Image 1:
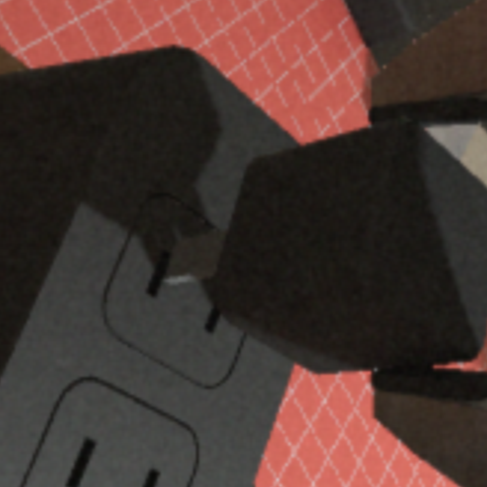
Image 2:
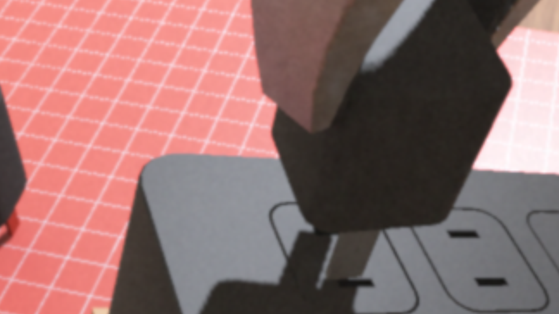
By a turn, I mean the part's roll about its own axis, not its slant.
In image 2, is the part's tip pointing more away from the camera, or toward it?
Away
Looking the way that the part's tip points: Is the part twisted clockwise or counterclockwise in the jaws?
Clockwise
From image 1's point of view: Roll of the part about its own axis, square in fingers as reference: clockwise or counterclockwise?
Clockwise
